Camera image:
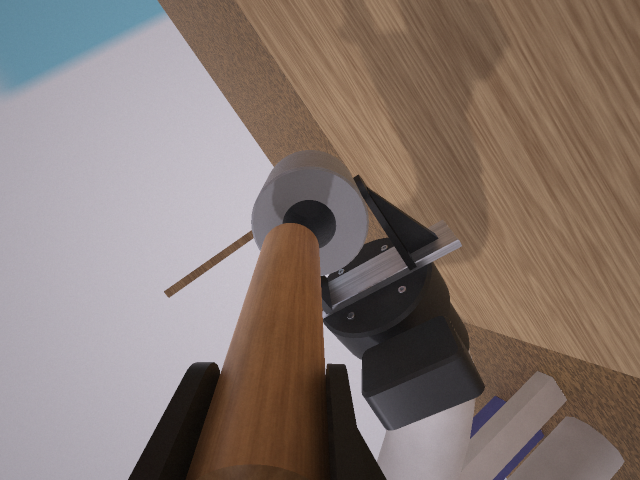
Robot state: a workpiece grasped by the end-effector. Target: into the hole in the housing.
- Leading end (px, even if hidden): (291, 247)
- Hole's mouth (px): (309, 225)
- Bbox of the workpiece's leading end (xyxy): [267, 225, 314, 268]
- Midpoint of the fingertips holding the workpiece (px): (273, 382)
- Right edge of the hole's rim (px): (336, 227)
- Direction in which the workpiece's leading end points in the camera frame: [-0.01, -0.38, 0.93]
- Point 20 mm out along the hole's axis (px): (309, 243)
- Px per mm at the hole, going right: 2.3
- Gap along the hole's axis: 12 mm
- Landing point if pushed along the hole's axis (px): (292, 237)
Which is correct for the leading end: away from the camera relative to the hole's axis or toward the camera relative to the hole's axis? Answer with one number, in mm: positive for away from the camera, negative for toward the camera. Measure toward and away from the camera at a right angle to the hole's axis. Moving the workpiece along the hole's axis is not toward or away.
6
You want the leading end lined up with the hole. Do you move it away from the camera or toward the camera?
Toward
